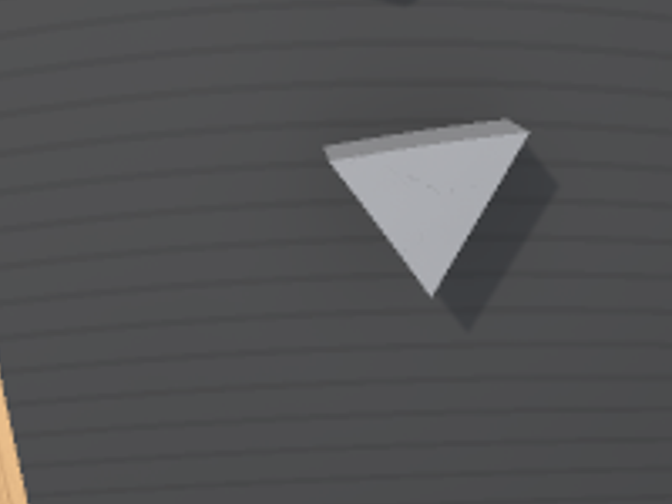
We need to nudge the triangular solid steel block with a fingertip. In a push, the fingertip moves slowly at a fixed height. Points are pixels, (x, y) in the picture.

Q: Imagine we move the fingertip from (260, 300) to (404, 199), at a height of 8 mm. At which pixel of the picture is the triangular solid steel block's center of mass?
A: (423, 187)

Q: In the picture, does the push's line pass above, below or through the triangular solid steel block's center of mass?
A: Through it

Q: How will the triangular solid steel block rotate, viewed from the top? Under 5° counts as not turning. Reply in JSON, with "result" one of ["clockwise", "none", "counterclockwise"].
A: {"result": "none"}
